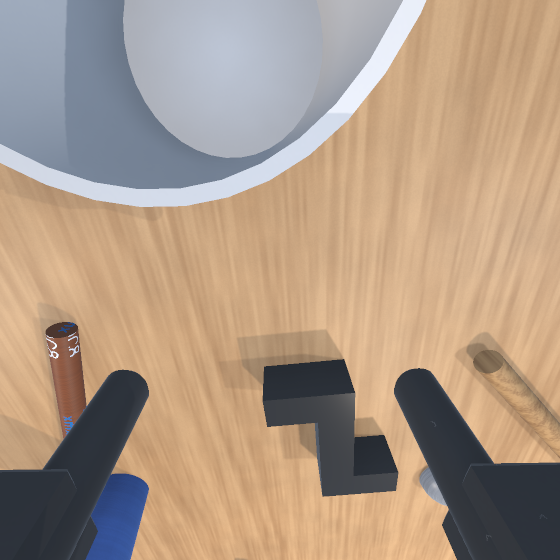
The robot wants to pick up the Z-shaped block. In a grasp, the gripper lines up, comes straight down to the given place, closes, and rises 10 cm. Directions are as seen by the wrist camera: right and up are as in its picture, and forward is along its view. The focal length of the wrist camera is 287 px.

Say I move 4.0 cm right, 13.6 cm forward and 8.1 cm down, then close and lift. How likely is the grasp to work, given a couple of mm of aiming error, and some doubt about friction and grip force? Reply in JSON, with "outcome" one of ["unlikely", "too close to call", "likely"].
{"outcome": "likely"}
